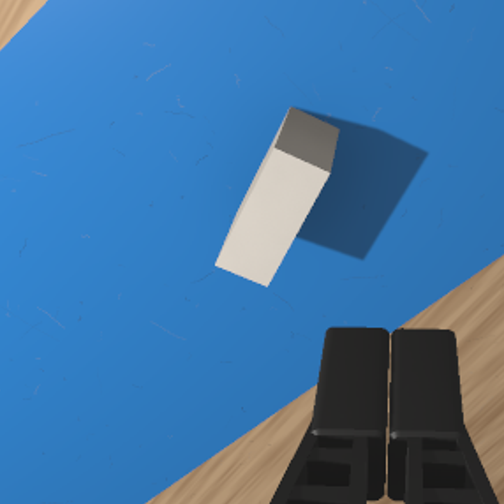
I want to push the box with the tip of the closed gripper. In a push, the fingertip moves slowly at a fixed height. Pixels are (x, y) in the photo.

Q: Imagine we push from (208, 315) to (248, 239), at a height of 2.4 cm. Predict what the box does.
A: It slides along with almost no turn.
